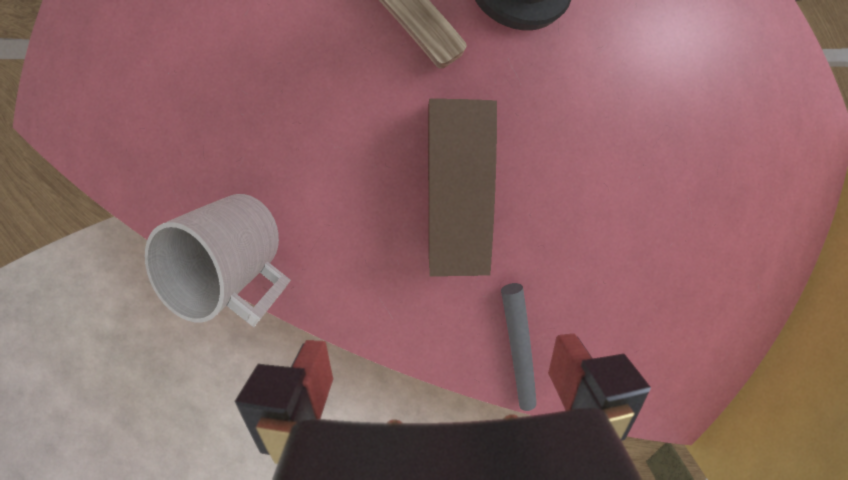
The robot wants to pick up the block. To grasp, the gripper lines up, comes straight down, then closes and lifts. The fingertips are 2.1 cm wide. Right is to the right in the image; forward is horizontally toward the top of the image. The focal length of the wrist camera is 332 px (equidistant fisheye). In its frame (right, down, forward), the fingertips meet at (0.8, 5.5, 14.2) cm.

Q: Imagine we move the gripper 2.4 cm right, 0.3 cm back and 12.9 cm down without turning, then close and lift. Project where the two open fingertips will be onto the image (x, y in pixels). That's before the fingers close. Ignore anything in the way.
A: (399, 263) and (524, 260)

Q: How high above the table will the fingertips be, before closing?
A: 3.8 cm

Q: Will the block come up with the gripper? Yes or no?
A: Yes

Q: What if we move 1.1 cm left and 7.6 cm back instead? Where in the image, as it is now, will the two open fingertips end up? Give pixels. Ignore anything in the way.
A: (332, 453) and (505, 452)

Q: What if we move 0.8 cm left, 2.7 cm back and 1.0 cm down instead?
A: (327, 386) and (521, 383)

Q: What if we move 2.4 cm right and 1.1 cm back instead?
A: (382, 381) and (589, 368)

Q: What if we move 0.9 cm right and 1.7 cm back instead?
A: (354, 390) and (562, 380)
